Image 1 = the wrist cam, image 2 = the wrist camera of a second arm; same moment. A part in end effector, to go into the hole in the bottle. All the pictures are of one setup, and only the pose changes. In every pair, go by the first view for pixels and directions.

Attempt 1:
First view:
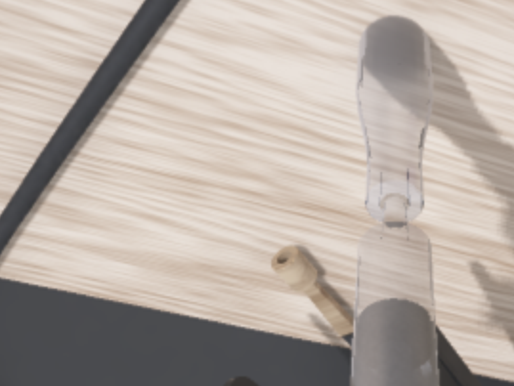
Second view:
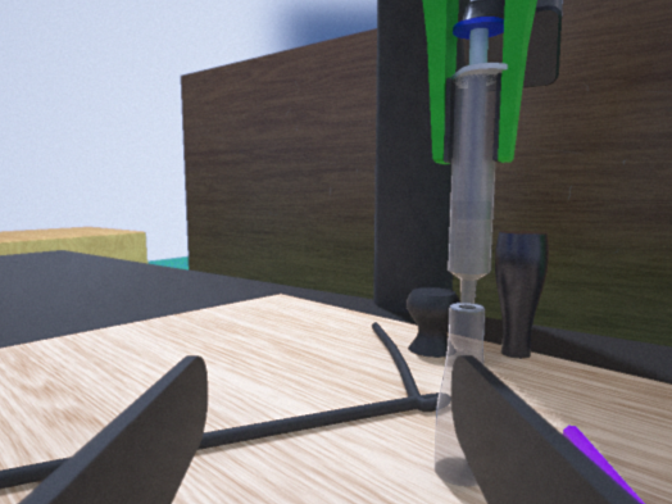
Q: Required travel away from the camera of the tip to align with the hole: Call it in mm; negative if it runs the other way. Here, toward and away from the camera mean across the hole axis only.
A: 0.0
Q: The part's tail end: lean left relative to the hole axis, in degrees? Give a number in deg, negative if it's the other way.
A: 0
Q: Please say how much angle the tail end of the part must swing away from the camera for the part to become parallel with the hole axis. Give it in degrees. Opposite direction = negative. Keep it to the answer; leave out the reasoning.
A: 0
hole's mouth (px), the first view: (394, 204)
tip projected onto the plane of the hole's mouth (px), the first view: (394, 204)

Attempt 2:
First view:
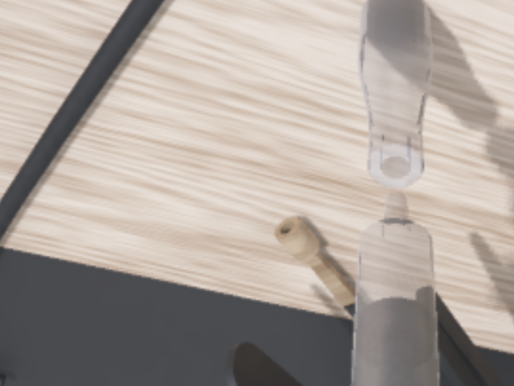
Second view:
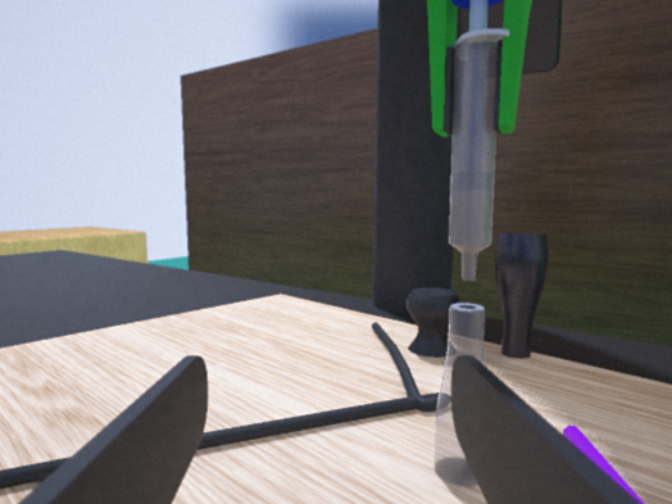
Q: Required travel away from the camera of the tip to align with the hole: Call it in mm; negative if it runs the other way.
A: -0.3
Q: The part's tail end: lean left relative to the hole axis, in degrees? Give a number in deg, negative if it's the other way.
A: 0
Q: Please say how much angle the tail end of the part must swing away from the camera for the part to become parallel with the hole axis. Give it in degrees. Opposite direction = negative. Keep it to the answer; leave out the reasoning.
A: 0
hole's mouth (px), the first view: (395, 167)
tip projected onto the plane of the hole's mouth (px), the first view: (395, 169)

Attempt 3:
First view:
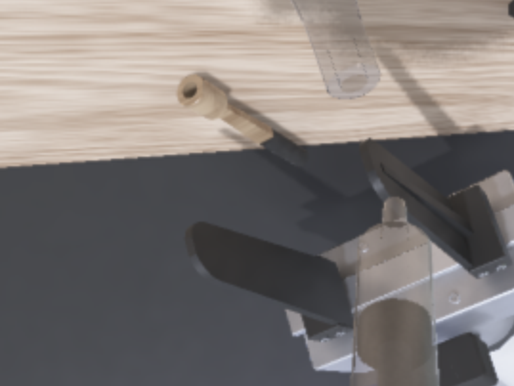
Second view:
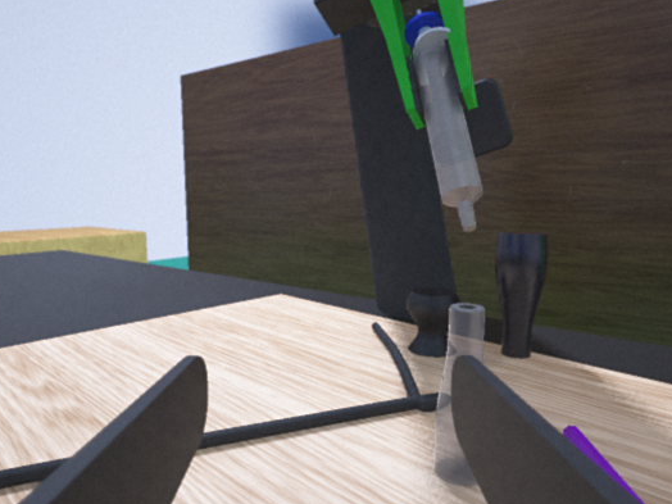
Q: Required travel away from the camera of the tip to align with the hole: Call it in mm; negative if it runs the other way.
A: -2.3
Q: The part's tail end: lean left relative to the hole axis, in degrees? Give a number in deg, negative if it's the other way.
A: 12
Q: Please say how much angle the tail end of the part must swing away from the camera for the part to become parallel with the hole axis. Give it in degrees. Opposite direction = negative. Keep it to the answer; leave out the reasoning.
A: 30
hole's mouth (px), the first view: (354, 83)
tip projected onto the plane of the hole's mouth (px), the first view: (354, 89)

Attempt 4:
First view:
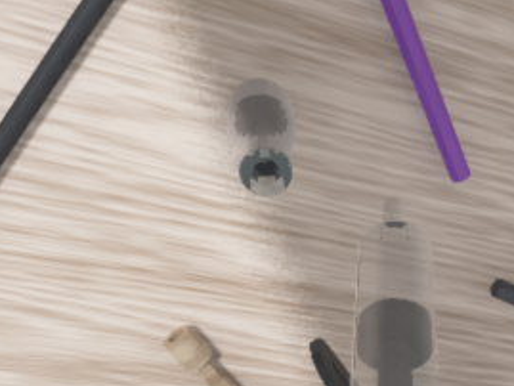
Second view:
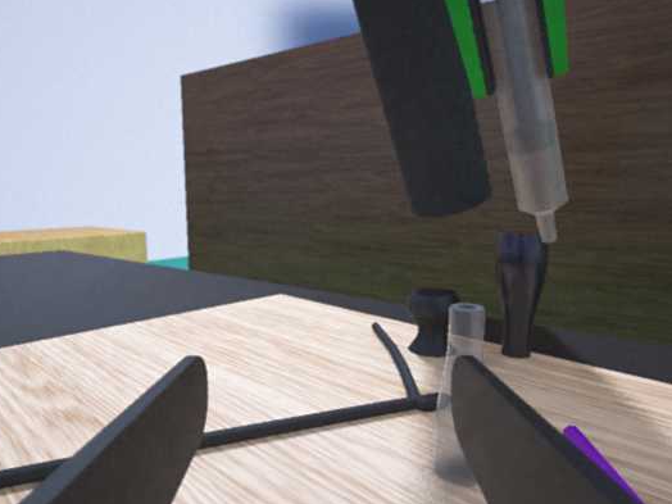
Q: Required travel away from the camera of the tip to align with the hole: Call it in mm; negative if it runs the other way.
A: -6.8
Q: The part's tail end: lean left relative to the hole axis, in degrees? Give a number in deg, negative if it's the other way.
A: 15
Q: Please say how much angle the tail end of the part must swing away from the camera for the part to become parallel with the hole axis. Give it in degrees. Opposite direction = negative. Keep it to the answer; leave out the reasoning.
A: -17
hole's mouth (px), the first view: (266, 172)
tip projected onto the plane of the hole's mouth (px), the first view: (373, 168)

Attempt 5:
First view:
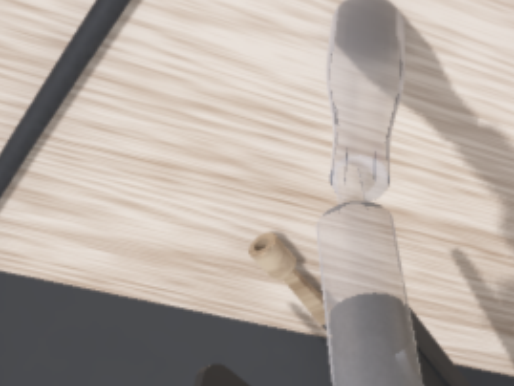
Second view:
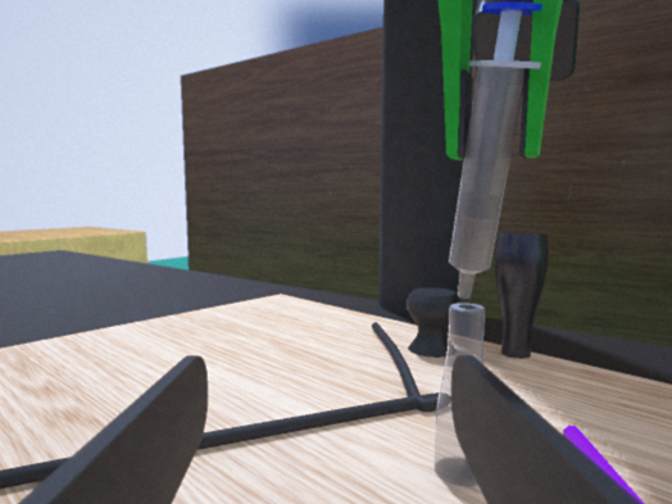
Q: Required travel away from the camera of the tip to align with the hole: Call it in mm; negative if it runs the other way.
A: 4.1
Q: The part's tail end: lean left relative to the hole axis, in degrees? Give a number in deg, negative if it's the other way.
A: -9
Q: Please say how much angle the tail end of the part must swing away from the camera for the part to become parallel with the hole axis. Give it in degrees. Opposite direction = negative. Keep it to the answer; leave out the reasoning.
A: -10
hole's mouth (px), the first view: (359, 181)
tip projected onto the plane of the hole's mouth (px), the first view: (348, 163)

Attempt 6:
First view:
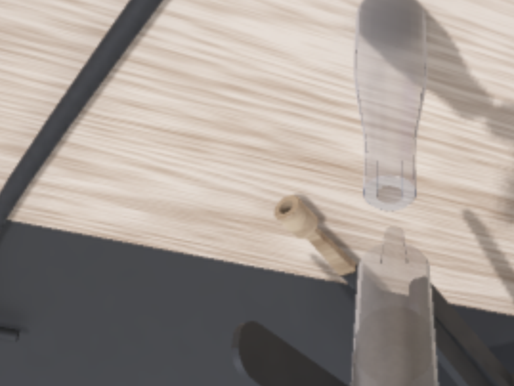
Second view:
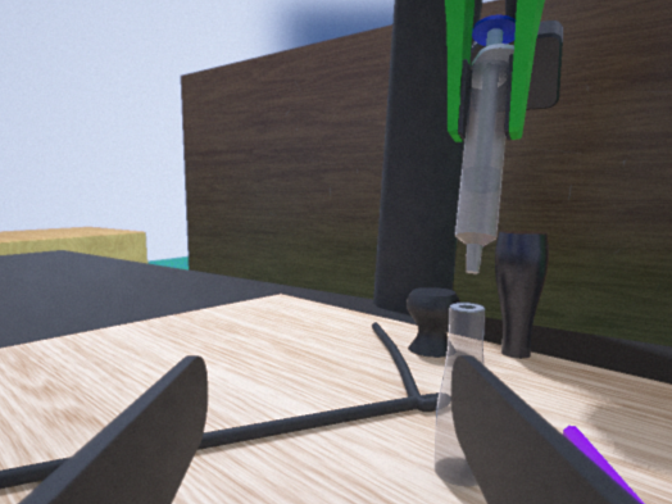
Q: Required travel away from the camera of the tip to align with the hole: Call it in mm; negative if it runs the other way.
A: 1.3
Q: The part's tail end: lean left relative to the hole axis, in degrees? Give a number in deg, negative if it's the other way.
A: 0
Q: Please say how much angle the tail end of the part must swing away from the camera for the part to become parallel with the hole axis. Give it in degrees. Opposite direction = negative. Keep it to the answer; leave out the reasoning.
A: 18
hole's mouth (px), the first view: (389, 194)
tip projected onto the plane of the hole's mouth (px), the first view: (394, 191)
